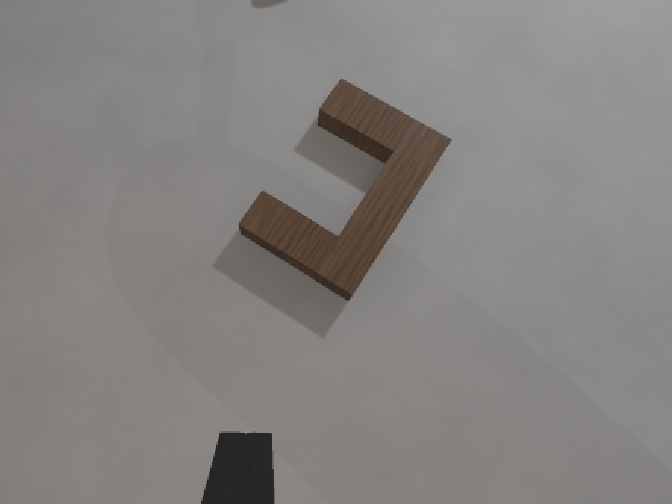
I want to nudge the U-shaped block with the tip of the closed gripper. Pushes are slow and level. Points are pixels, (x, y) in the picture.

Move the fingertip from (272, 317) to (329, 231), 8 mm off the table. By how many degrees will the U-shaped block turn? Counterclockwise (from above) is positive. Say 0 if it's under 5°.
0
